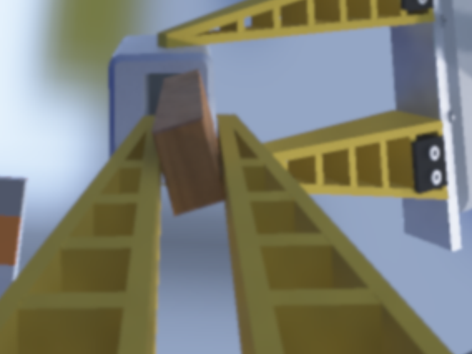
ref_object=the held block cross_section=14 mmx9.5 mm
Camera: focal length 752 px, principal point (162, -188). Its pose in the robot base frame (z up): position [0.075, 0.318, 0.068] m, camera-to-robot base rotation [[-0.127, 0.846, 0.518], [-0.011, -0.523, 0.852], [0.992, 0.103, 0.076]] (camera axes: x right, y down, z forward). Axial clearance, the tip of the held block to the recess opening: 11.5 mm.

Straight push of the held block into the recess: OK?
No. Tilt the held block's back end 3° down in the image, pivoting on its tip. Roll it 15° clockwise, as seen from its back end. Move the held block 4.5 mm left and 5.3 mm down in the image. Then slide it straight in.
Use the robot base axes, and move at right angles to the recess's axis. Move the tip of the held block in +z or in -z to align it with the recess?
-z
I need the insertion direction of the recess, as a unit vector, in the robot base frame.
[0.65, 0.75, 0.11]
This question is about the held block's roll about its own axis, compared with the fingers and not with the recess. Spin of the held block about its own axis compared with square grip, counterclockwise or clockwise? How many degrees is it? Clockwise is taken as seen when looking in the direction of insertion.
15° counterclockwise
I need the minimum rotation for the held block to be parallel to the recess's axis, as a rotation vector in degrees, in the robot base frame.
[-1, 0, 3]
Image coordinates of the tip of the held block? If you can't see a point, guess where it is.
(188, 99)
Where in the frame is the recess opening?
(172, 111)
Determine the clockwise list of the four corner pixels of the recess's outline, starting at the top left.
(143, 73), (199, 72), (201, 149), (144, 150)
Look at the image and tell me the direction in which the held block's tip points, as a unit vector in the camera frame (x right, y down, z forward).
[0.03, 0.21, 0.98]
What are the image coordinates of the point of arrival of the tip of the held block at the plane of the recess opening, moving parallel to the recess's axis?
(188, 91)
